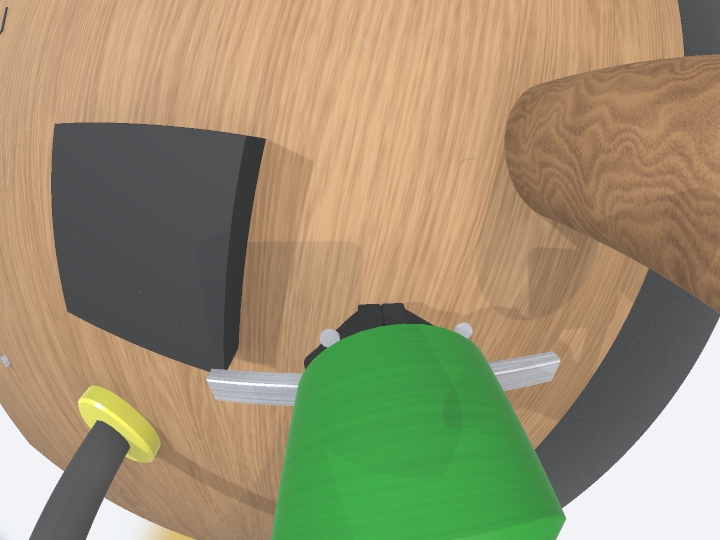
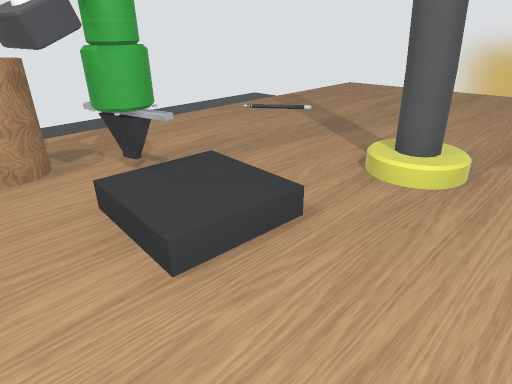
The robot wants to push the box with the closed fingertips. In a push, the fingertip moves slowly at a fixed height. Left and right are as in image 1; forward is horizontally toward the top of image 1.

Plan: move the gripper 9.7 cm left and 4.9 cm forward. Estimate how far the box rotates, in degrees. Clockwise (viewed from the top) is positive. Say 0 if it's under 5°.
-19
